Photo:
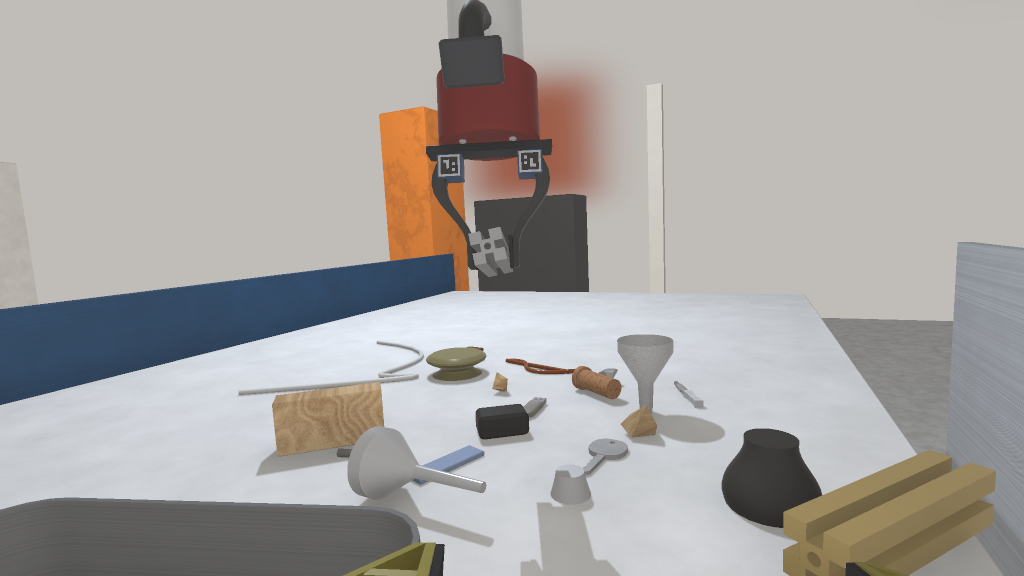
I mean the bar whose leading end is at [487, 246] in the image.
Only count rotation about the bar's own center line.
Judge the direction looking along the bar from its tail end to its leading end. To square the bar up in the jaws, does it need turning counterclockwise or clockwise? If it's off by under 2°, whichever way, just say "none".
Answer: counterclockwise
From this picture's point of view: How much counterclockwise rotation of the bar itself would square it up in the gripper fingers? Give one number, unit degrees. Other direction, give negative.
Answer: -9.8
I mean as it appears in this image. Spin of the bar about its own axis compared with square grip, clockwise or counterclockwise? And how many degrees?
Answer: 9.8° counterclockwise
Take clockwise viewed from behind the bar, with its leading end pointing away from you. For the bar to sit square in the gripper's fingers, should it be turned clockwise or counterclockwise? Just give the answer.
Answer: counterclockwise
